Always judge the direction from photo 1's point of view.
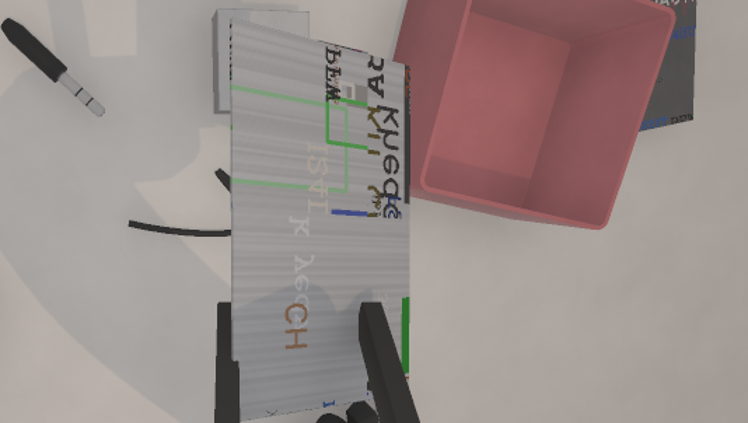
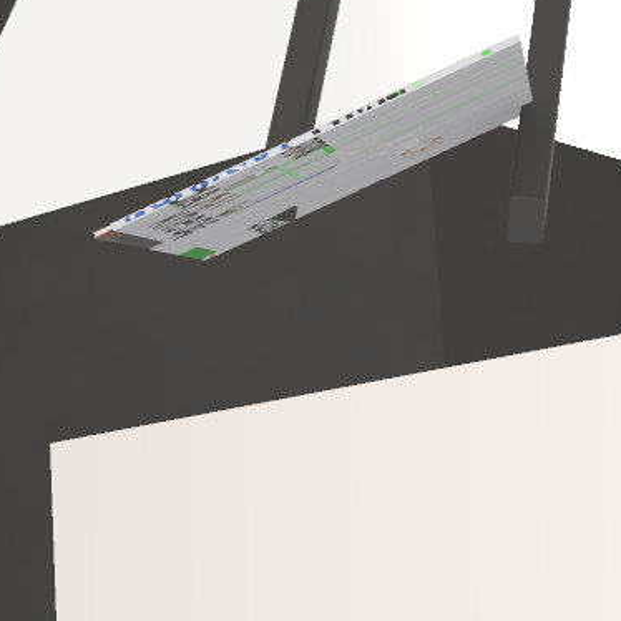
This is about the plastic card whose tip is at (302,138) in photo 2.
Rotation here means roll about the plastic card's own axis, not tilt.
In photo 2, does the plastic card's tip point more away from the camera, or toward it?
Toward
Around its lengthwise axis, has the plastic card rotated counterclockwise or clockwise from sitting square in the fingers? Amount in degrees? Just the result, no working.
Clockwise, 30°
